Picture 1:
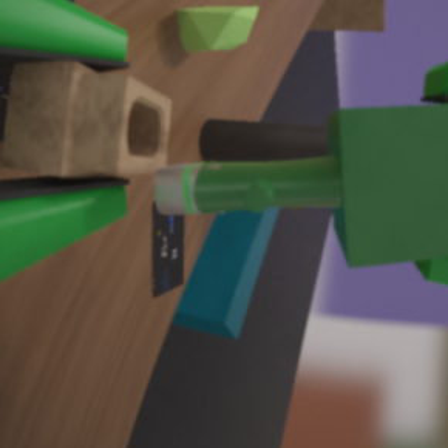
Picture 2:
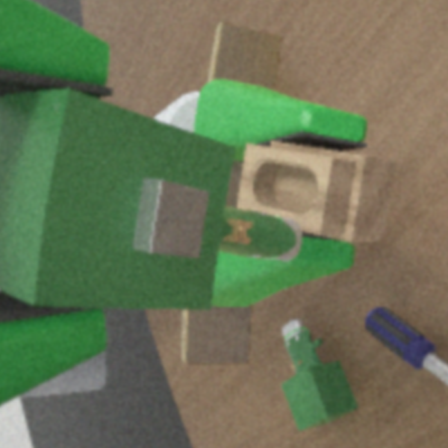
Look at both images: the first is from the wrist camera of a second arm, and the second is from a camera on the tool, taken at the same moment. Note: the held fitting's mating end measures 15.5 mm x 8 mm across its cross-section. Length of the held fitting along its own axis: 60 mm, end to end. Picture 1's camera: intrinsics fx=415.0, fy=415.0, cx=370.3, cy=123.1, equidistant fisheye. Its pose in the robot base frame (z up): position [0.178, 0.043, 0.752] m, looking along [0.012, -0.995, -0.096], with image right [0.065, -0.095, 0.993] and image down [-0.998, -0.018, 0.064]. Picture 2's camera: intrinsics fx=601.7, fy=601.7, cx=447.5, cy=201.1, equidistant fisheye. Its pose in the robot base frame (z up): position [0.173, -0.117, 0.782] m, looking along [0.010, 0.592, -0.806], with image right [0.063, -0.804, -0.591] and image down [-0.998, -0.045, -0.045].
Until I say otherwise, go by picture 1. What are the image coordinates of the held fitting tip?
(168, 188)
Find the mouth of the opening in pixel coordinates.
(148, 131)
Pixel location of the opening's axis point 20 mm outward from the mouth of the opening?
(255, 139)
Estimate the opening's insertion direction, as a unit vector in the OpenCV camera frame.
[-0.99, -0.07, -0.14]
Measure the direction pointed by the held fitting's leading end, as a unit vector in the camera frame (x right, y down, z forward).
[-0.98, 0.05, -0.17]
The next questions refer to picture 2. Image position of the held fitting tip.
(271, 237)
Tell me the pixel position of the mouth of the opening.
(281, 187)
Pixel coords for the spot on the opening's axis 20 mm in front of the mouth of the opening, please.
(212, 181)
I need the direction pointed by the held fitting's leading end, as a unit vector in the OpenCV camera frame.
[0.35, 0.15, 0.92]
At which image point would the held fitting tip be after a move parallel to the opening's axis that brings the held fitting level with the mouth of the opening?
(283, 236)
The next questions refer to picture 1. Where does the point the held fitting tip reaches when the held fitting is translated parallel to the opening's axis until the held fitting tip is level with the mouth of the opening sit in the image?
(148, 186)
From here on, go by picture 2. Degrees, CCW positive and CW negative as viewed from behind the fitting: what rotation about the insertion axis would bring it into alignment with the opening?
-5°
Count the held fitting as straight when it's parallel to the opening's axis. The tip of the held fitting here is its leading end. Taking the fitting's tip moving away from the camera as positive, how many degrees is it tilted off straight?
2°
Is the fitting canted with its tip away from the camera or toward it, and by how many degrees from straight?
Tip away from the camera, 2°
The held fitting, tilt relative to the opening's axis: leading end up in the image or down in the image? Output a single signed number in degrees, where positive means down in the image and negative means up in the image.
7
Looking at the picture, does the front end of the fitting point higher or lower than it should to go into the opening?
lower
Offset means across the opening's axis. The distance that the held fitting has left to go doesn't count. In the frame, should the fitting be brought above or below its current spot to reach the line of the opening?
Above
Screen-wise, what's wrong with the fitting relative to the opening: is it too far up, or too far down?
It's too far down on the screen.
